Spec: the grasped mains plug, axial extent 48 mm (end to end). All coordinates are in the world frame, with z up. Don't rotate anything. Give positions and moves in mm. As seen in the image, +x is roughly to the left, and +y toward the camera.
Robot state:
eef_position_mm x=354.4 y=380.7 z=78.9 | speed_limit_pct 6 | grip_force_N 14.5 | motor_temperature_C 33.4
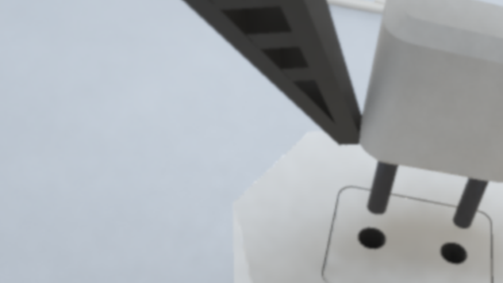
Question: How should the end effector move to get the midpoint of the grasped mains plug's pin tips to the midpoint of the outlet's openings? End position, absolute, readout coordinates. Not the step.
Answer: x=353.9 y=381.5 z=69.7
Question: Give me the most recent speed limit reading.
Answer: 6%
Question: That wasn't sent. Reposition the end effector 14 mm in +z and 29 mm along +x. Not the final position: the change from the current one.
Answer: x=29.0 y=0.0 z=14.0
